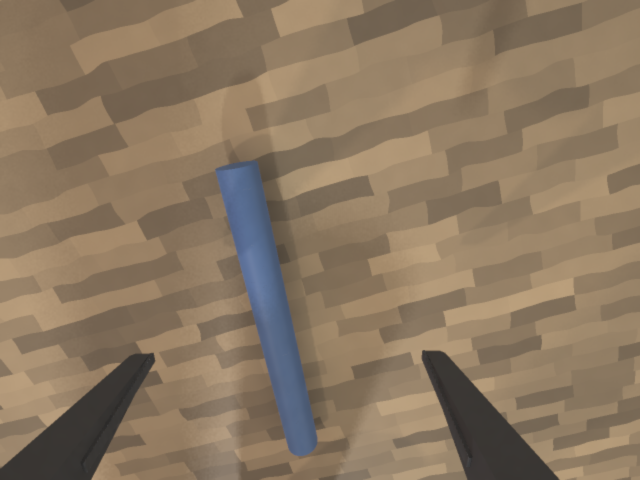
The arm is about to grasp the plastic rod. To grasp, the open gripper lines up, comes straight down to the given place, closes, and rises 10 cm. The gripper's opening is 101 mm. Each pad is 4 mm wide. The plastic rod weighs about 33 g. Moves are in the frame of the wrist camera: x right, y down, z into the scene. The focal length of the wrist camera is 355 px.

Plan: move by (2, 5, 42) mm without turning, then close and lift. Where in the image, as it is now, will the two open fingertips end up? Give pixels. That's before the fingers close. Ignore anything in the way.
(198, 339) and (401, 337)

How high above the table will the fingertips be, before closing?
7 mm

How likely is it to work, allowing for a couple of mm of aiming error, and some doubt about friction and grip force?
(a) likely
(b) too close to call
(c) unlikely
a

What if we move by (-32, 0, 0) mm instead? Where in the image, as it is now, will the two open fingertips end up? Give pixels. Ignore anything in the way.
(70, 356) and (337, 354)

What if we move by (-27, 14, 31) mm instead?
(127, 365) and (344, 362)

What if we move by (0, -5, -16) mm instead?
(132, 356) and (434, 353)
